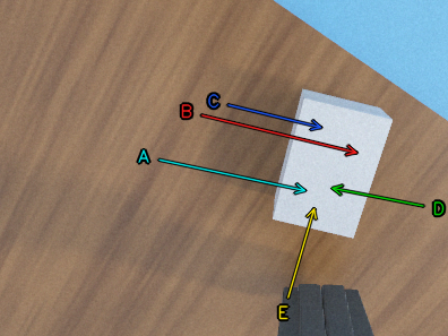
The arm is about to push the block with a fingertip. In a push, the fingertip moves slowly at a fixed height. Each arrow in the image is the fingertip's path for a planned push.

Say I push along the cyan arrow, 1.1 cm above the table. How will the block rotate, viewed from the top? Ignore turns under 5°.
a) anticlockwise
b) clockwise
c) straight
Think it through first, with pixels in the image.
The push goes from [159, 159] to [304, 190].
In the image, it goes mostly right.
The center of mass is at [327, 162].
The push's line passes below the center of mass.
Pushing right, below the center of mass, turns it counterclockwise.
Answer: a
